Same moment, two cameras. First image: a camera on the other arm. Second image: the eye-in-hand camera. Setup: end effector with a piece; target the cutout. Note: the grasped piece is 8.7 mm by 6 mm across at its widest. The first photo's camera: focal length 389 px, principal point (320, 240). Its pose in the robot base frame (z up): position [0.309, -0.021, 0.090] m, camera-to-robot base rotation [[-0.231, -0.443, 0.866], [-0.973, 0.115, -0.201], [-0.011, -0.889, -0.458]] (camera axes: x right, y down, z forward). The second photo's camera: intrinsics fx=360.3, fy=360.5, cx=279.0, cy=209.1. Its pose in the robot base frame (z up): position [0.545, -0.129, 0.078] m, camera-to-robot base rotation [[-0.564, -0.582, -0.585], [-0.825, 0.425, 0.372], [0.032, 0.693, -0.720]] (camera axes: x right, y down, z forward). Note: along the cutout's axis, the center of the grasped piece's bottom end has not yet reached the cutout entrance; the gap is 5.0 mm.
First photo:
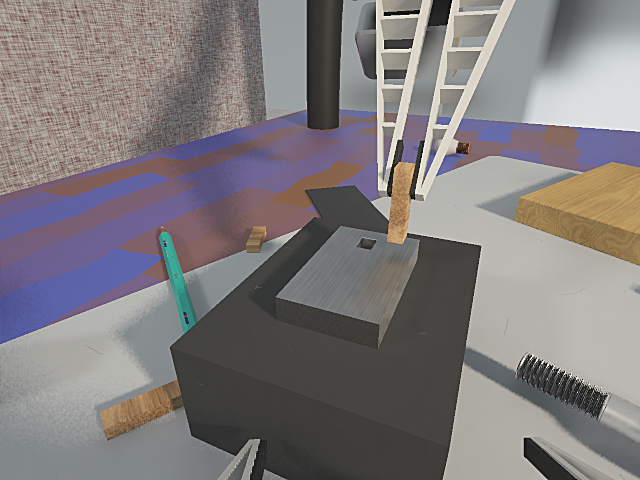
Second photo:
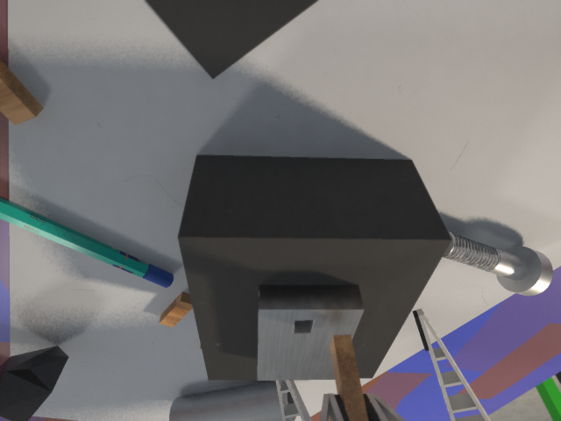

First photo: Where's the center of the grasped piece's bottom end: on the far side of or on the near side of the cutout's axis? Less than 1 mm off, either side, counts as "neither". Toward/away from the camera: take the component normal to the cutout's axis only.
Near side
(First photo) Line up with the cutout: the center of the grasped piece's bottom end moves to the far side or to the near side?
Far side
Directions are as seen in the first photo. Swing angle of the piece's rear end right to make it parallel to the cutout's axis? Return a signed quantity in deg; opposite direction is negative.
-1
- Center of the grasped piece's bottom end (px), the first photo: (397, 238)
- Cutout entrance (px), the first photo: (366, 243)
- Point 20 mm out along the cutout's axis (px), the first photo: (368, 197)
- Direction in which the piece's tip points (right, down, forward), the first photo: [-0.01, 0.89, 0.46]
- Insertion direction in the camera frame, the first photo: [0.01, 0.89, 0.46]
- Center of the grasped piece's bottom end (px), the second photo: (340, 340)
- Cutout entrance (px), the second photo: (303, 327)
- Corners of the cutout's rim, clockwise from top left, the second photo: (295, 320), (313, 320), (310, 333), (293, 333)
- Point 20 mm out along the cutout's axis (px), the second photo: (308, 386)
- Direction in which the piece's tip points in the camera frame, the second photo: [-0.05, -0.69, 0.72]
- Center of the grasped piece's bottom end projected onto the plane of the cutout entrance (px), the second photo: (337, 327)
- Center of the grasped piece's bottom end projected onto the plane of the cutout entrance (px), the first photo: (396, 249)
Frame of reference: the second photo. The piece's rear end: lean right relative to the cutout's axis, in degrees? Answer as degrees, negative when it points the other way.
1
